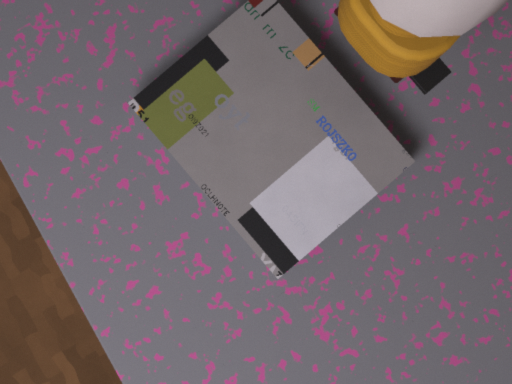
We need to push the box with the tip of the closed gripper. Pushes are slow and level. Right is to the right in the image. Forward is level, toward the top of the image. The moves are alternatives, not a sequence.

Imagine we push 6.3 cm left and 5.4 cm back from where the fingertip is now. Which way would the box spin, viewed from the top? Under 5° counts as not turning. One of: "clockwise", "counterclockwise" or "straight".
straight

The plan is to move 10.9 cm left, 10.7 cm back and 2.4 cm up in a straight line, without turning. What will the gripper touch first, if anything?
The box

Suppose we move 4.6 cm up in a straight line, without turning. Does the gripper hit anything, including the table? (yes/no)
no

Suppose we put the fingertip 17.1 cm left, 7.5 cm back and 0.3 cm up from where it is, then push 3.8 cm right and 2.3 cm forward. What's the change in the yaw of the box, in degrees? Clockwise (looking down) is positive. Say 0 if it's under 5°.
9

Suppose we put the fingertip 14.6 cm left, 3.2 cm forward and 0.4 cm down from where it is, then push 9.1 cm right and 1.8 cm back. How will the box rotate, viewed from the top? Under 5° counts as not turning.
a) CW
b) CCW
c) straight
a

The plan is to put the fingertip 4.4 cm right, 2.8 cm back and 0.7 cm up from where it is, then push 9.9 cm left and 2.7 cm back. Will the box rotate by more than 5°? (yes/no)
no

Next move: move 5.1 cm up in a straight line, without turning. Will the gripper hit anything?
No.

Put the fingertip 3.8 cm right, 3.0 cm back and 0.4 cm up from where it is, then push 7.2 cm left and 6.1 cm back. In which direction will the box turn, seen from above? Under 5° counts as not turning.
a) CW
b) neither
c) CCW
a

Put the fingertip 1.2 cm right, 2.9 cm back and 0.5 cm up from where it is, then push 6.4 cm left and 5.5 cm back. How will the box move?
It slides, and turns clockwise by about 25° (seen from above).
